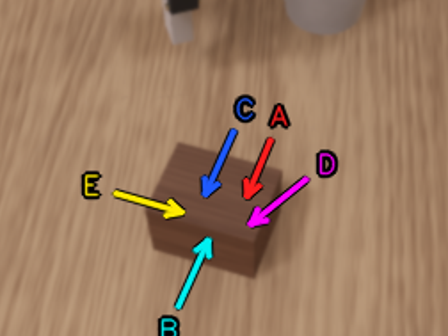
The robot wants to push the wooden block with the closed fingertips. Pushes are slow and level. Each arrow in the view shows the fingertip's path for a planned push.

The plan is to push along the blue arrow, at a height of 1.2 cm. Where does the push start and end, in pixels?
From (233, 131) to (205, 194)

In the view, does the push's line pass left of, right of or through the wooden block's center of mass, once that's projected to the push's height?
Left of it

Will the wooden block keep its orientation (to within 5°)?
No.
